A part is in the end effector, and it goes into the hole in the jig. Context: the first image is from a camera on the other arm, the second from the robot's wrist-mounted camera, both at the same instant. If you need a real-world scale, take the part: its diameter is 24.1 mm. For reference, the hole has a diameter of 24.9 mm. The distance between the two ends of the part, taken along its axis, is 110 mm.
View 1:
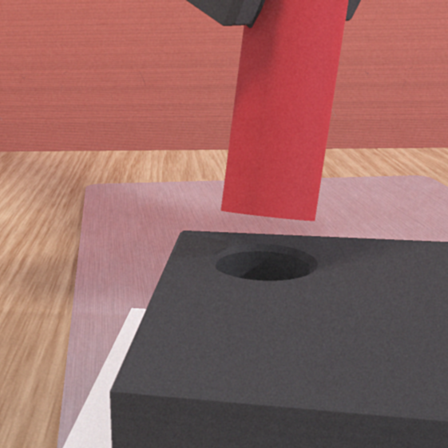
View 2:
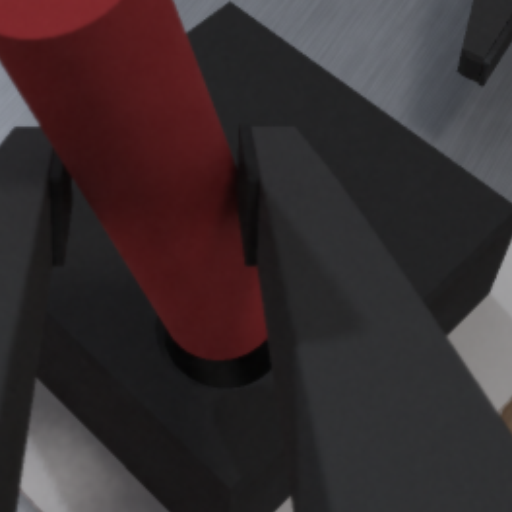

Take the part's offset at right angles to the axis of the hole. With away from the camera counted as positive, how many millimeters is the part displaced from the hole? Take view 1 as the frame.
1.1 mm
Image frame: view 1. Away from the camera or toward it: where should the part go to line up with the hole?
Toward it
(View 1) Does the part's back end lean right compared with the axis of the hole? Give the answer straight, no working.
yes
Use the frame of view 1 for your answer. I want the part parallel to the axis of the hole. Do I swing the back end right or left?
left
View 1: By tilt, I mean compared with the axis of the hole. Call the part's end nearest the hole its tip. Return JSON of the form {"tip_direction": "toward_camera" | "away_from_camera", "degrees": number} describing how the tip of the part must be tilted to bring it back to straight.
{"tip_direction": "away_from_camera", "degrees": 15}
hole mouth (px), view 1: [263, 261]
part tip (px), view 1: [267, 215]
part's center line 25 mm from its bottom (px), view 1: [281, 115]
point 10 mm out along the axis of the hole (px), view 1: [265, 224]
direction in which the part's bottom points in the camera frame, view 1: [-0.10, 0.98, 0.18]
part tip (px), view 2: [221, 300]
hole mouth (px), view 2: [224, 328]
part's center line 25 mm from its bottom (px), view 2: [195, 248]
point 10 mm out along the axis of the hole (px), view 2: [226, 303]
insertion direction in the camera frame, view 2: [0.01, 0.63, 0.78]
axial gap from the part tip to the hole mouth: 12.0 mm
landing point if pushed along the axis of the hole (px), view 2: [219, 331]
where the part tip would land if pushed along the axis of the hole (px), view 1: [264, 259]
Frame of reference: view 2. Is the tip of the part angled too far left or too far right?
Too far right
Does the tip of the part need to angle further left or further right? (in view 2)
Further left
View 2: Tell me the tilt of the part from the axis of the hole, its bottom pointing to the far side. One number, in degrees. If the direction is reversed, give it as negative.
9
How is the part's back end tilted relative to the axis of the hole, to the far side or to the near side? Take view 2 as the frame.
near side
